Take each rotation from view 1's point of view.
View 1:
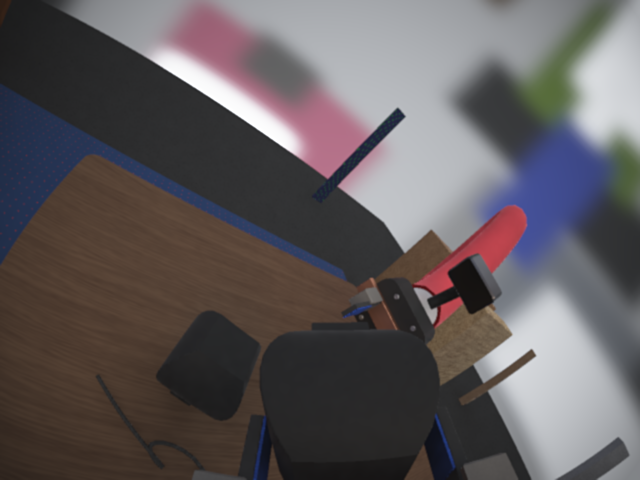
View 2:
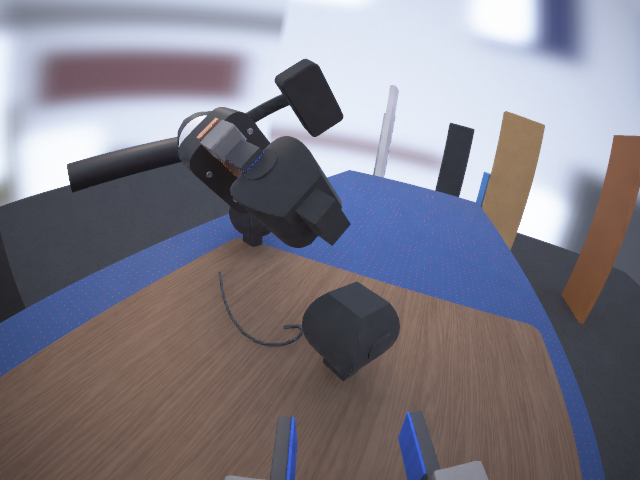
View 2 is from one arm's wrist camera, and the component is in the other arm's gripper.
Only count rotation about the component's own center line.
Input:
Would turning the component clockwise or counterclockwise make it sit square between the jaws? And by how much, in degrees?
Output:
0.0°
